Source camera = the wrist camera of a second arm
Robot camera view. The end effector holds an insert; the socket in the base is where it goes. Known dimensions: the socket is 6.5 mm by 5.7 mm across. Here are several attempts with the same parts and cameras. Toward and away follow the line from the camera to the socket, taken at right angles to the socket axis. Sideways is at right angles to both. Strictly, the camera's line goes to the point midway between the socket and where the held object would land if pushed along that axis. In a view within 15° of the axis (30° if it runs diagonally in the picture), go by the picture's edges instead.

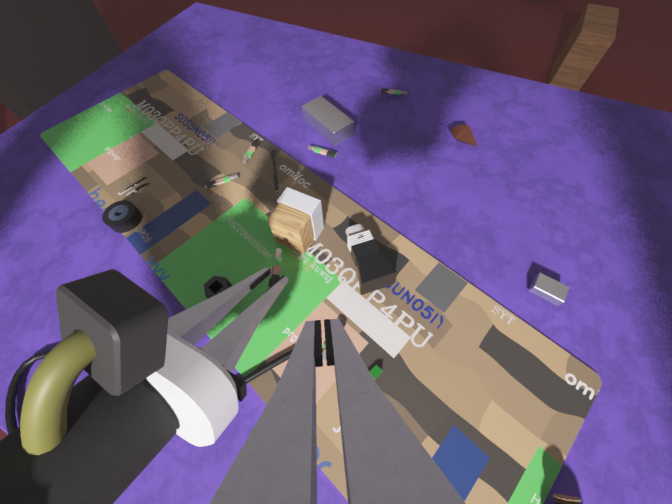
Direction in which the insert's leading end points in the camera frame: [0.04, -0.87, 0.49]
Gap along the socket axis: 18.3 mm

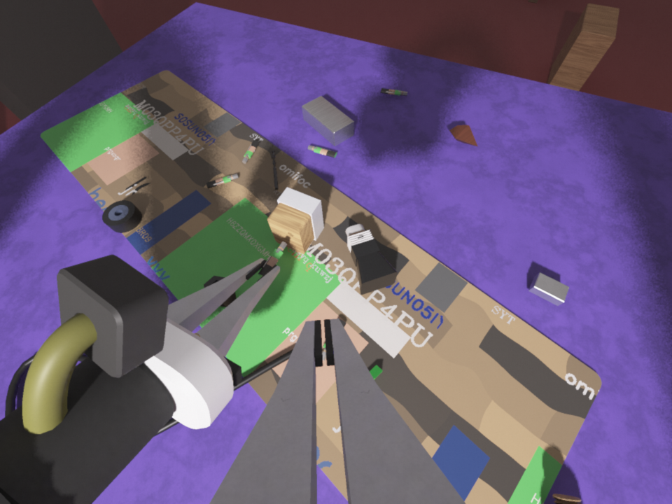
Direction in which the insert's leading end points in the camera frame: [0.46, -0.78, 0.42]
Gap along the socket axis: 10.7 mm

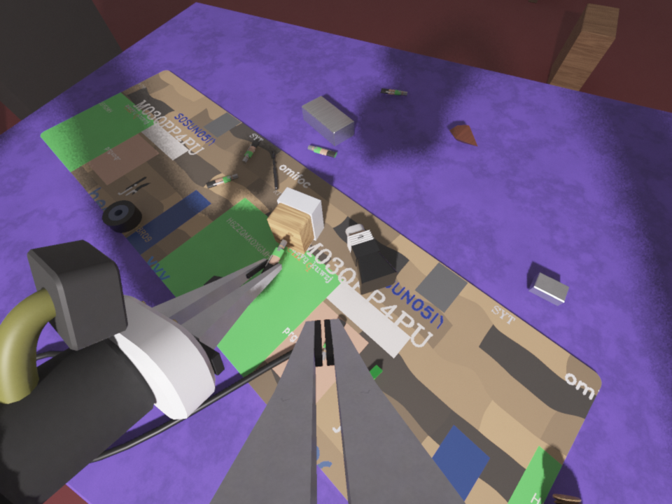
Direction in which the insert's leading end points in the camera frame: [0.38, -0.81, 0.44]
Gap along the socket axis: 9.7 mm

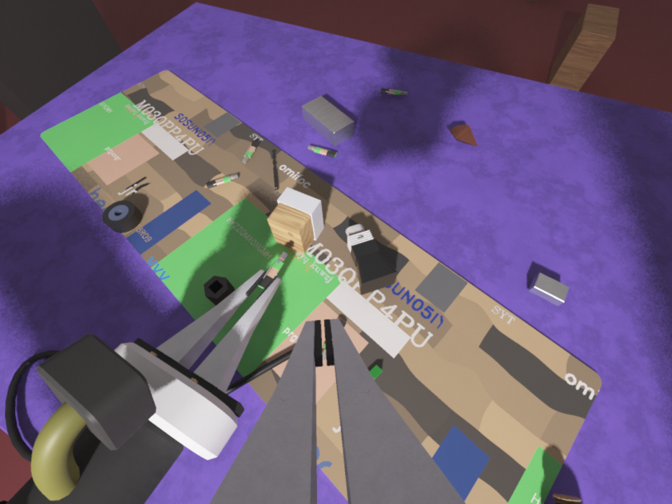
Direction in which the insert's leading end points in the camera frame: [0.46, -0.78, 0.42]
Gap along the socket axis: 19.8 mm

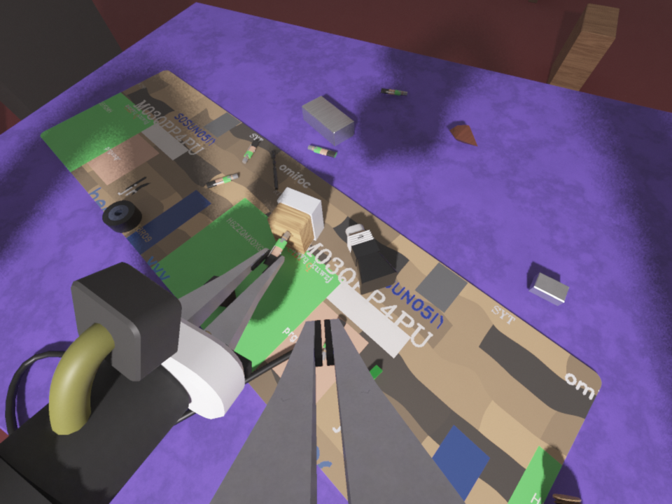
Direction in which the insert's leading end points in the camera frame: [0.44, -0.80, 0.41]
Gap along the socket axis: 1.3 mm
